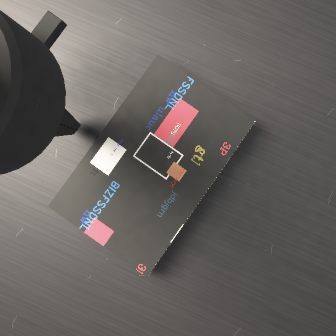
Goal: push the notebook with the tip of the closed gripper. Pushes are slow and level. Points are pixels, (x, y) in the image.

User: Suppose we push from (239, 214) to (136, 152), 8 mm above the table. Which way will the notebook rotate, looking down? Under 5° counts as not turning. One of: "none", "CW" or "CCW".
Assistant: none
